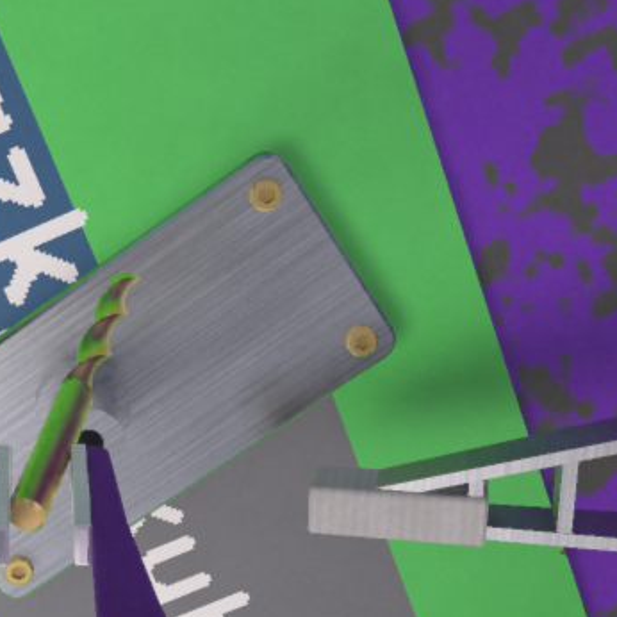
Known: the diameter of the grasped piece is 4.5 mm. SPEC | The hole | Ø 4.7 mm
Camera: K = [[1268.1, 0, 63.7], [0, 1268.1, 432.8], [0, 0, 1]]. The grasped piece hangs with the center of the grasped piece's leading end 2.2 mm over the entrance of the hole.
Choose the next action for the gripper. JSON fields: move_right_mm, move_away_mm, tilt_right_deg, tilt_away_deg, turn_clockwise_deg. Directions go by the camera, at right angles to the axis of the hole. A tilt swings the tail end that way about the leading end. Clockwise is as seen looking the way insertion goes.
{"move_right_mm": -11.4, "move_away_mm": 24.6, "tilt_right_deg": 18, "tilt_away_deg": -10, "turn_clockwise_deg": 0}
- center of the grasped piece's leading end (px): (125,279)
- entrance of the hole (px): (88,445)
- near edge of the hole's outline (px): (84,431)
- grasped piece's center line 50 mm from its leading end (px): (43,474)
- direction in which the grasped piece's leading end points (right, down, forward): [0.23, -0.55, 0.81]
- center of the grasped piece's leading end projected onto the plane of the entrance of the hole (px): (123,275)
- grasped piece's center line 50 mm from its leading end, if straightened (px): (164,381)
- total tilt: 21.0°
